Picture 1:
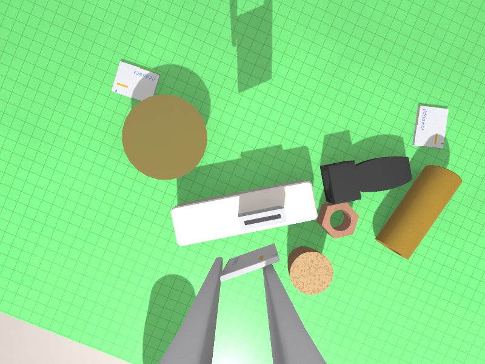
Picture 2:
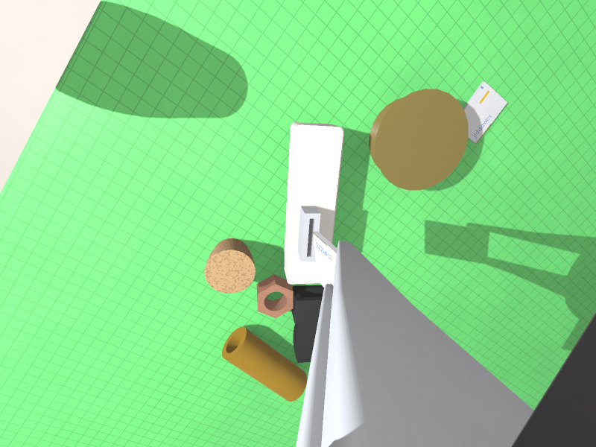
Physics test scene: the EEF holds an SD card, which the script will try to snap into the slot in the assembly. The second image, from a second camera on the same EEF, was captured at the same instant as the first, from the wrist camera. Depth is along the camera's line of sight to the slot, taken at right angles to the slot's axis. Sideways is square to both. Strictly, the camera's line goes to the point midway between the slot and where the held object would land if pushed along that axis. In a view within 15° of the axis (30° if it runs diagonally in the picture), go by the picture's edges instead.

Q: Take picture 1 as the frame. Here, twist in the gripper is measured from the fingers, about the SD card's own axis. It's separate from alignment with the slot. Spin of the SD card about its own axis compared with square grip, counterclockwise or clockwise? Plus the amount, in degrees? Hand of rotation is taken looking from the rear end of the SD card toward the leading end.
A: Counterclockwise, 20 deg
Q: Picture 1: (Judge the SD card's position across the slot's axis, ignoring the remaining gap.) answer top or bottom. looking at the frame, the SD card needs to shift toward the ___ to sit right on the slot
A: top
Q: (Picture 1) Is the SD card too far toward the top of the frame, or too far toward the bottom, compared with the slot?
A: Too far toward the bottom
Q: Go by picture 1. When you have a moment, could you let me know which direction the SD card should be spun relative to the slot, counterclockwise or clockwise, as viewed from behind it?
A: Clockwise
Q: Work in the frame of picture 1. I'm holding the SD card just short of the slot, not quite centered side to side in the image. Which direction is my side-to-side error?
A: Leftward.
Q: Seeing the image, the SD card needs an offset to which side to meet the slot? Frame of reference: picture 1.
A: The right
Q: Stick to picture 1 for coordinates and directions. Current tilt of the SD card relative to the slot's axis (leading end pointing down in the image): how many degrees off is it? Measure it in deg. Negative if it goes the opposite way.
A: 7
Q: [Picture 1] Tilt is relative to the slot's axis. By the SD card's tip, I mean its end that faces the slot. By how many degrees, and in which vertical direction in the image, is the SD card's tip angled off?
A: 7° down
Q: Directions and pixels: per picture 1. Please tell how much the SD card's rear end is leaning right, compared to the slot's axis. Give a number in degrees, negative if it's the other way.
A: -6
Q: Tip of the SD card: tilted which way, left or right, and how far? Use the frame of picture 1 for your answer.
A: 6° to the right
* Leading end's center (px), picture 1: (252, 253)
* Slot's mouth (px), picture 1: (262, 219)
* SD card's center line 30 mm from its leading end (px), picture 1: (249, 267)
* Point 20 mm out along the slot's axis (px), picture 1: (266, 225)
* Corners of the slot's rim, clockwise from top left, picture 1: (244, 220), (280, 213), (281, 218), (244, 225)
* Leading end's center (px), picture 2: (317, 255)
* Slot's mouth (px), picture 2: (310, 238)
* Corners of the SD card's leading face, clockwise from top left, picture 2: (312, 231), (317, 230), (321, 278), (317, 279)
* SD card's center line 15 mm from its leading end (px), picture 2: (330, 270)
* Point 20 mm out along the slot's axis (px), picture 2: (318, 253)
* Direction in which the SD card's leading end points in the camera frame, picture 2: [-0.31, -0.29, 0.91]
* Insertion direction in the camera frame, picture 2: [-0.16, -0.37, 0.92]
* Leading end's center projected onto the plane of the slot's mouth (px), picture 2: (300, 221)
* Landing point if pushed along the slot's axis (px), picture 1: (248, 232)
